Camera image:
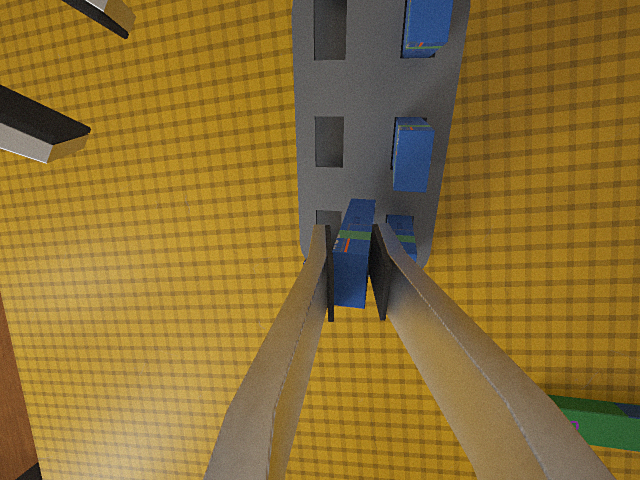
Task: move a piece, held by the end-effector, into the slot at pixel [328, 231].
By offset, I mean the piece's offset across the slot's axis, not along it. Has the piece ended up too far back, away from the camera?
No

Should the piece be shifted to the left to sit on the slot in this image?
Yes

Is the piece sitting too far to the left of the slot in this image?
No

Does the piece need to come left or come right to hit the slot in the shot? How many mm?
Left, 15 mm
